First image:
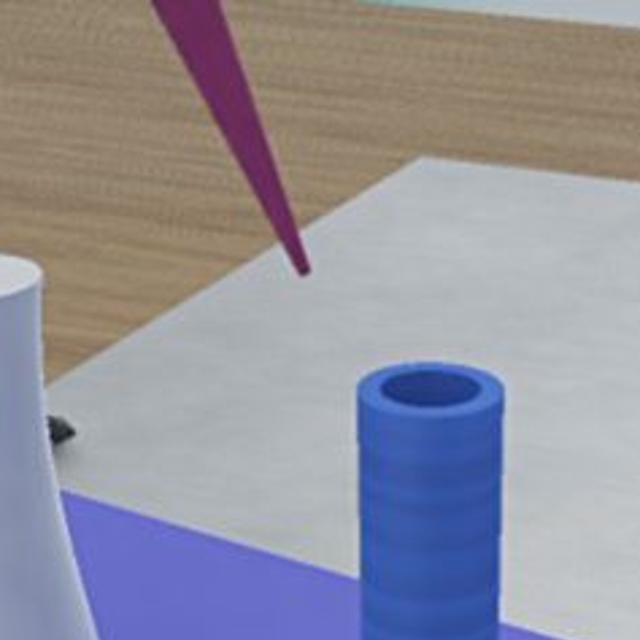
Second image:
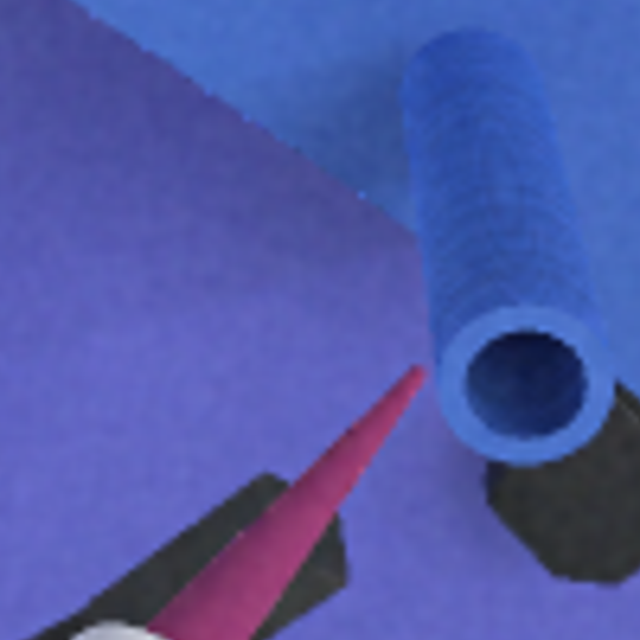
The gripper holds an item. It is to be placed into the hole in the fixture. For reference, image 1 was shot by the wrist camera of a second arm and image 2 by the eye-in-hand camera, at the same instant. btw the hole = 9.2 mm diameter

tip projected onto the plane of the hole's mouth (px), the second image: [410, 302]
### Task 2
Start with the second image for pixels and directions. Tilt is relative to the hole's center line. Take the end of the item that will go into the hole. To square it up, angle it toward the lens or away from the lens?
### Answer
Away from the lens
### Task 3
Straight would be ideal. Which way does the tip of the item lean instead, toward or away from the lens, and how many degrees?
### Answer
Toward the lens, 2°
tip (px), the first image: [304, 271]
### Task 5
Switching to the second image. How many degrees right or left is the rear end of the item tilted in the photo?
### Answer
28° left.
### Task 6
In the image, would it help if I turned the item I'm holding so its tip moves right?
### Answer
No
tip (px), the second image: [418, 373]
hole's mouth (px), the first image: [430, 388]
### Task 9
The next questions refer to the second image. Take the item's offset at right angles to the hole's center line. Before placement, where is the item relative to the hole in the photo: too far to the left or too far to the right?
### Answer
It's too far to the left.
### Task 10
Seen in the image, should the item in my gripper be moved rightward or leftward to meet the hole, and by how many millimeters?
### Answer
Rightward, 7.6 mm
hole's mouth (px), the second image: [526, 385]
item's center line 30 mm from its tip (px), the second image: [215, 616]
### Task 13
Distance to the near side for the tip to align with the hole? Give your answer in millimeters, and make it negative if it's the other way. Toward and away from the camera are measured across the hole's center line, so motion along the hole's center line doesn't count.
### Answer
-7.9
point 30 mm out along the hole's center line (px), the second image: [561, 607]
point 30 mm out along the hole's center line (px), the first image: [431, 43]
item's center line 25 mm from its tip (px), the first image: [198, 28]
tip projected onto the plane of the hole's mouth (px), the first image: [308, 390]
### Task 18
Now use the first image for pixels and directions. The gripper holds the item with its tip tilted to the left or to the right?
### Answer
The tip is tilted to the right.
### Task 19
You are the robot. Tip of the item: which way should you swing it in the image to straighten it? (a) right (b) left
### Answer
b
